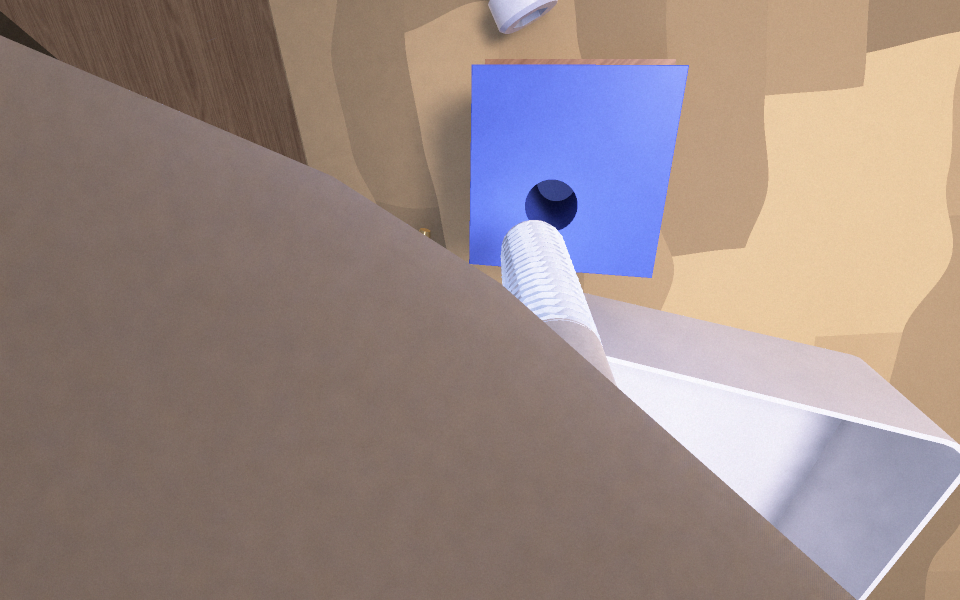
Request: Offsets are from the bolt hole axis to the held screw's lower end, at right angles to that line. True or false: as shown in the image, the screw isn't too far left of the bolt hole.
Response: False
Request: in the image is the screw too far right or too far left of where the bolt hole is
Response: too far left
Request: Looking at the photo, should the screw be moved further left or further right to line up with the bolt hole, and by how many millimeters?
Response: Further right, 3 mm
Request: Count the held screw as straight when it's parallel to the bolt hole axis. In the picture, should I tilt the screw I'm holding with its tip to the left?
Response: No
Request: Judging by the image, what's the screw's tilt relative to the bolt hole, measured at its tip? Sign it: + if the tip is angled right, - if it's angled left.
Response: -10°
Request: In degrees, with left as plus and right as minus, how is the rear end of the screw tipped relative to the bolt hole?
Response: -10°
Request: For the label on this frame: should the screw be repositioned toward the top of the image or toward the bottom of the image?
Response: Top
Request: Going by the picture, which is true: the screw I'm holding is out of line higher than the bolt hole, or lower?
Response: lower
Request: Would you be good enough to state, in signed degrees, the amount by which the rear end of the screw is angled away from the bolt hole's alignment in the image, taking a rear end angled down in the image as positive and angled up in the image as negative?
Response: +7°
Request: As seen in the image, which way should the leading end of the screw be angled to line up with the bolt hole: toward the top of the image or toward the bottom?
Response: bottom
